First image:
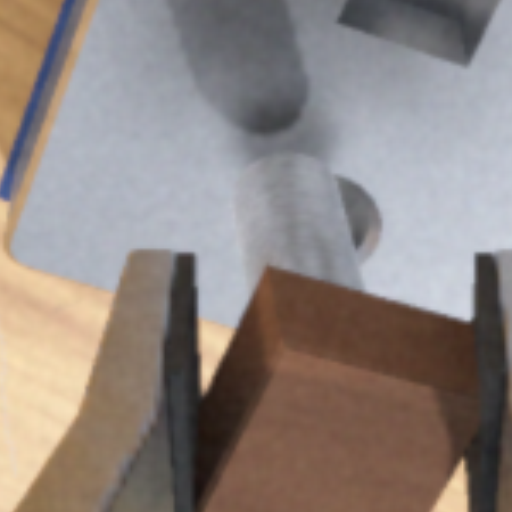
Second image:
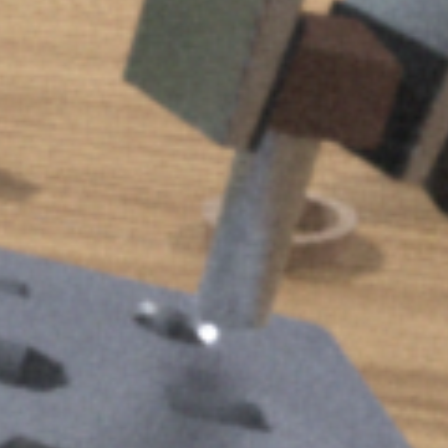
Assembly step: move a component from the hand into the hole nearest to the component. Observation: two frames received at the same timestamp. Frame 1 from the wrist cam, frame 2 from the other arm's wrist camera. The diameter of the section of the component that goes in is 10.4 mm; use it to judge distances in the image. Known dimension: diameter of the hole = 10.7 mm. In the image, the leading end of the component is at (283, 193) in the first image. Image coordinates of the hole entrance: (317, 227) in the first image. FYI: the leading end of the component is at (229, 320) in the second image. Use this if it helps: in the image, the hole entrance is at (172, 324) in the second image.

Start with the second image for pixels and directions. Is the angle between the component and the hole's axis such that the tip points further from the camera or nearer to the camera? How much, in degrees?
4 degrees further
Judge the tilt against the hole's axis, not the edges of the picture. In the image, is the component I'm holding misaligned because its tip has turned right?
Yes
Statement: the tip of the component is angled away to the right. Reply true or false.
true
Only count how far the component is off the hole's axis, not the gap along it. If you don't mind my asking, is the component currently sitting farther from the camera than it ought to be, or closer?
closer
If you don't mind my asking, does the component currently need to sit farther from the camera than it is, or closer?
farther
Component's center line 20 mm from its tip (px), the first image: (311, 315)
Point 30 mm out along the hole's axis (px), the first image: (326, 418)
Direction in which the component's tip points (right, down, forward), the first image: [-0.14, -0.60, 0.79]
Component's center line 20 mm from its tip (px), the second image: (268, 180)
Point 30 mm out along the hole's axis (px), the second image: (247, 116)
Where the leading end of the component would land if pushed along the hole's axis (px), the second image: (218, 348)
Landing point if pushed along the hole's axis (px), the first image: (283, 169)
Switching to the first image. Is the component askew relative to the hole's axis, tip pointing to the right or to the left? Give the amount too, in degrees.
6 degrees left
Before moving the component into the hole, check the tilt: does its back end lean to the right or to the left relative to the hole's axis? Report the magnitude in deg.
6 degrees right
